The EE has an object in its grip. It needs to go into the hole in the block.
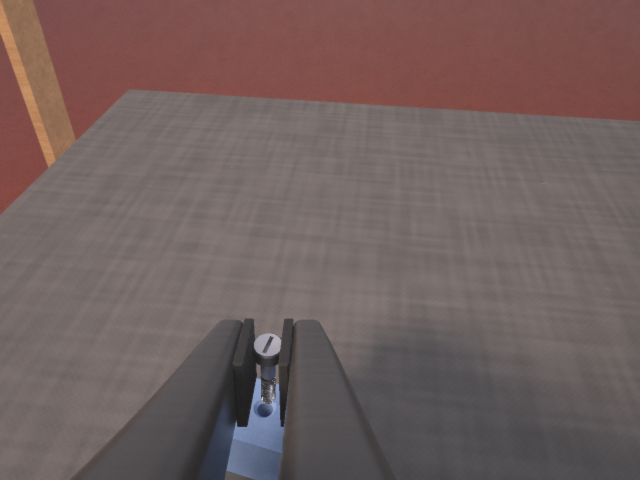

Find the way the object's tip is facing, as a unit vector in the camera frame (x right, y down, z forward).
[-0.06, 0.76, 0.65]
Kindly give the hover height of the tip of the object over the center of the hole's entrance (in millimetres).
7
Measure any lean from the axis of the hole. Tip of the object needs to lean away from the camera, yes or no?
No
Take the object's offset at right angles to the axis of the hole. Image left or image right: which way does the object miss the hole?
Image right
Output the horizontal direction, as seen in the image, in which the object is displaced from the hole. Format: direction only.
right
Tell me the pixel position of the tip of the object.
(268, 397)
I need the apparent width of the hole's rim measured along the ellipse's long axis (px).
16
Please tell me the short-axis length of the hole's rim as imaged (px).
14
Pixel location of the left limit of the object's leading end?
(261, 398)
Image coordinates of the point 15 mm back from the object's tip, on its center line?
(268, 364)
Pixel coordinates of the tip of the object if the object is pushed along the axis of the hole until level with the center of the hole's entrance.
(269, 413)
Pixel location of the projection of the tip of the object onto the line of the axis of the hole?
(263, 392)
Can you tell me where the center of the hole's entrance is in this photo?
(264, 407)
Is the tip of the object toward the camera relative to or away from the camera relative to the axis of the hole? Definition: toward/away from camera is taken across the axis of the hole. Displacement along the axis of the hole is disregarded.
Toward
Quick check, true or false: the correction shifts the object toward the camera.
False
